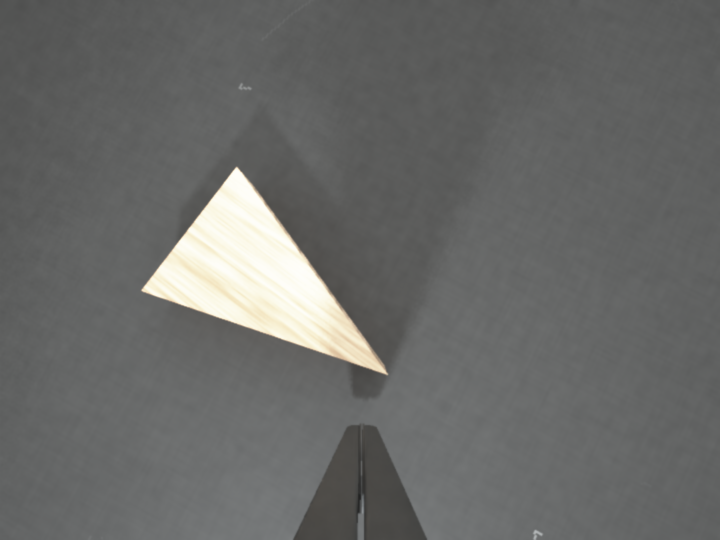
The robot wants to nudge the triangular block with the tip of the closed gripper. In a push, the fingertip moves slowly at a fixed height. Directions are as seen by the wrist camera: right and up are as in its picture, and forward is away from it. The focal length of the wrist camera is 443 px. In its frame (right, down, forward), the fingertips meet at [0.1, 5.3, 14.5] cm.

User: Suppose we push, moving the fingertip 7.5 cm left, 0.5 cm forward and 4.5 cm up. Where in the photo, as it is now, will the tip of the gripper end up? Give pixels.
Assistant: [139, 292]

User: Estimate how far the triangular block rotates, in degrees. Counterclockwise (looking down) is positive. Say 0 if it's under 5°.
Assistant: 0

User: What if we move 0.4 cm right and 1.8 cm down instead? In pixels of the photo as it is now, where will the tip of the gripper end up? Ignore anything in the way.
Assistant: [372, 488]
